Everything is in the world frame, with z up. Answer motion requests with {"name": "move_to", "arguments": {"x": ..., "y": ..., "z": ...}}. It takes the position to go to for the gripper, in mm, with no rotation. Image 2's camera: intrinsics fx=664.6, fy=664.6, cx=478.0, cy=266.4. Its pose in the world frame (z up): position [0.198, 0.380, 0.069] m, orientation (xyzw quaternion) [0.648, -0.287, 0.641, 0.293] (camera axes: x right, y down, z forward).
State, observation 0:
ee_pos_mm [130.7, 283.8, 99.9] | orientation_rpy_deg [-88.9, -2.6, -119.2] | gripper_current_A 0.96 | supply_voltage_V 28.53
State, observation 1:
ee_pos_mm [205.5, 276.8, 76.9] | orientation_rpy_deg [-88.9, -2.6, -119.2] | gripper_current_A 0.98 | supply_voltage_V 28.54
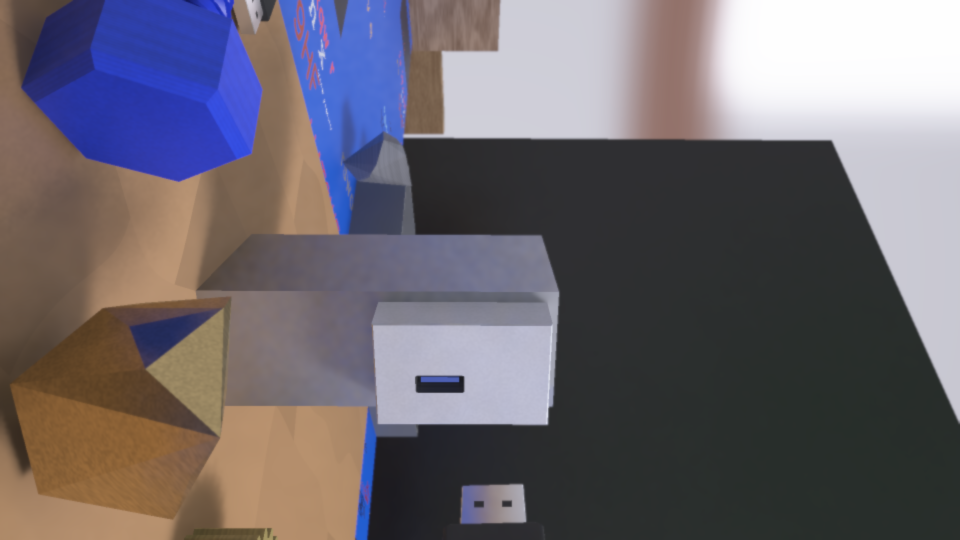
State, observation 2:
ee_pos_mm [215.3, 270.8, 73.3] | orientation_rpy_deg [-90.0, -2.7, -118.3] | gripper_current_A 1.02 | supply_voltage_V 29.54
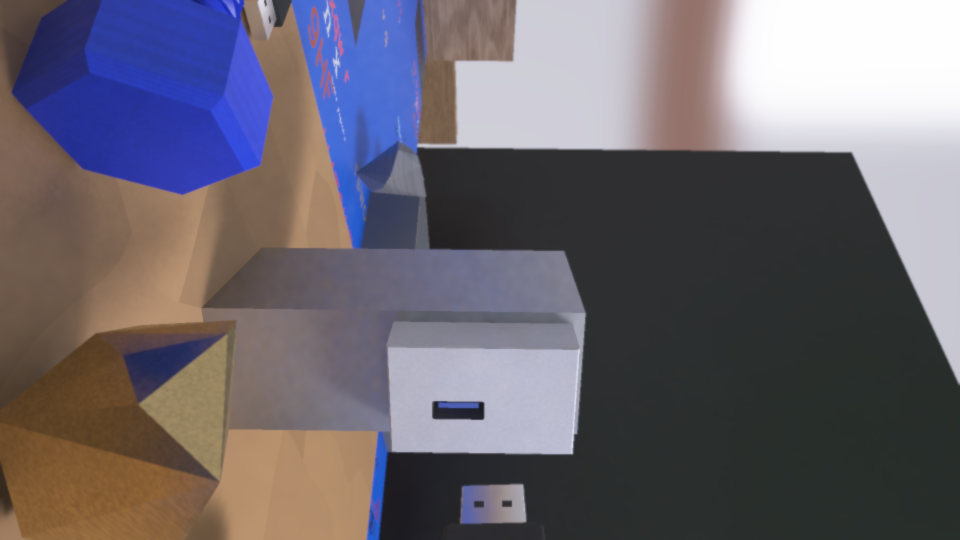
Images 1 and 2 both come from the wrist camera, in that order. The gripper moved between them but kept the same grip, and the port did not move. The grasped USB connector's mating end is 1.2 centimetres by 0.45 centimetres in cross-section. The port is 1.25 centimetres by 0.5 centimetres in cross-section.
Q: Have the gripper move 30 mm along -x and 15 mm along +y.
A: {"name": "move_to", "arguments": {"x": 185.3, "y": 285.8, "z": 73.3}}

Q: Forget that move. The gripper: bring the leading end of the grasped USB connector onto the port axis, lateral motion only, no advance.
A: {"name": "move_to", "arguments": {"x": 215.7, "y": 271.6, "z": 65.4}}
